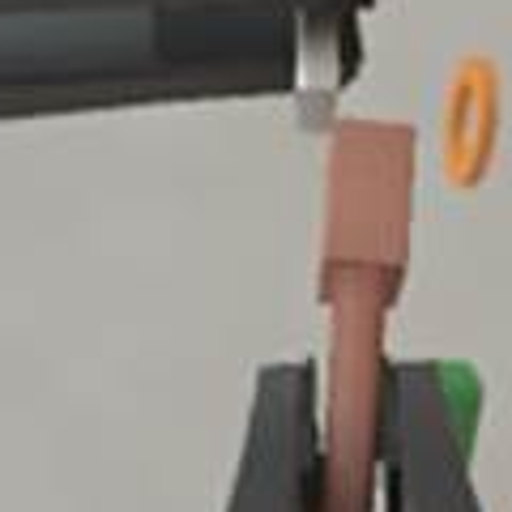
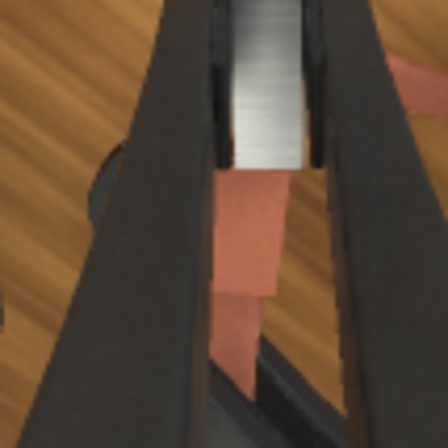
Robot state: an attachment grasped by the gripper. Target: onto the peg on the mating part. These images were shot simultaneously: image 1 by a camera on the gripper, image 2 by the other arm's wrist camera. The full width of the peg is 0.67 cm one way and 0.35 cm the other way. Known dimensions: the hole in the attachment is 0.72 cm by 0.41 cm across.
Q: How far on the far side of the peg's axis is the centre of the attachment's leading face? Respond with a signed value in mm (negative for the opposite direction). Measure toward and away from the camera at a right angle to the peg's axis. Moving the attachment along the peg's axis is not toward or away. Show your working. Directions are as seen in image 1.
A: Image 1: leading end at (369, 147), peg at (316, 111)
Image 2: leading end at (238, 147), peg at (269, 159)
Let g be the gap along the axis, d the offset away from image 1's camera, and s the offset to the right in image 1
s ≈ 4.9 mm
In image 1 it looks 3.4 mm out along the axis: 0.79 g + 0.61 d - 0.02 s = 3.4
In image 2 it looks -3.1 mm across the axis (right is positive): -0.99 d + 0.13 s = -3.1
Solving: g = 1.5 mm, d = 3.8 mm
Answer: +3.8

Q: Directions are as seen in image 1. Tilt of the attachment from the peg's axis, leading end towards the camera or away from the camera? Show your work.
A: If it were straight, the attachment would be seen about 54° from end-on
It's seen about 61° from end-on
Its back end leans 61 - 54 = 7° away from the camera, so its leading end points towards the camera
Answer: towards

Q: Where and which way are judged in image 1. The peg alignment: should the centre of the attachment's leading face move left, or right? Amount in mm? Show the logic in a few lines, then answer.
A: Leading end at (369, 147), peg at (316, 111)
Gap along the axis ≈ 1.5 mm
Pushed straight on, it lands at (369, 134)
Its miss has a component of 52.0 px right
Scale that way ≈ 10.68 px/mm
Offset = 52.0 / 10.68 = 4.9 mm
Answer: 4.9 mm left

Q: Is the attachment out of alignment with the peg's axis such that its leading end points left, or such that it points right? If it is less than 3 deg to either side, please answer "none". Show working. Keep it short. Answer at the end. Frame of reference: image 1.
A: Leading end at (369, 147)
30 mm back along its center line: (349, 453)
If it were straight, that would be at (379, 440)
The difference has a component of 30.2 px left
At about 11.55 px/mm, that's 30.2 / 11.55 = 2.6 mm
Its back end leans asin(2.6 / 30) = 5° that way, so its leading end points right
Answer: right
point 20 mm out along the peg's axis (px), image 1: (319, 301)
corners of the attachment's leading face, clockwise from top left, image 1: (333, 114), (416, 122), (402, 178), (326, 170)
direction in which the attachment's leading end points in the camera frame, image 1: [0.07, -0.96, 0.28]
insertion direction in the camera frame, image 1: [-0.02, -0.92, 0.39]
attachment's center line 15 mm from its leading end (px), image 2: (224, 280)
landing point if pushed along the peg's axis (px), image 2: (238, 134)
